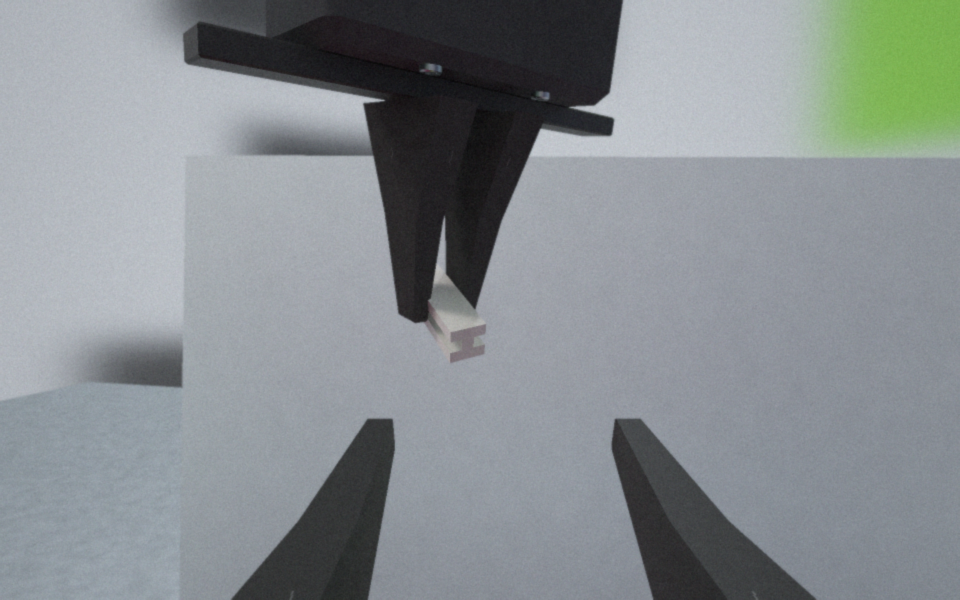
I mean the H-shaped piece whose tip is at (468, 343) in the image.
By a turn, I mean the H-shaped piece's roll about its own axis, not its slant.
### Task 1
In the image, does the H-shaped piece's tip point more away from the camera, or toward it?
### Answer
toward

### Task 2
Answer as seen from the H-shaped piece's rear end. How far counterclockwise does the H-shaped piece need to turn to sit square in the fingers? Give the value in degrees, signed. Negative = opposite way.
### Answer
13.3

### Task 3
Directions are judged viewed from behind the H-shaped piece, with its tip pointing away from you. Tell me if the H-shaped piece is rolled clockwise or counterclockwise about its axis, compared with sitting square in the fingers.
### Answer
clockwise

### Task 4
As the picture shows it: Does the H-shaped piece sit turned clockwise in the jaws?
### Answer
no

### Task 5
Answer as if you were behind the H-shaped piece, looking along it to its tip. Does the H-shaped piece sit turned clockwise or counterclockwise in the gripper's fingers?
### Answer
clockwise
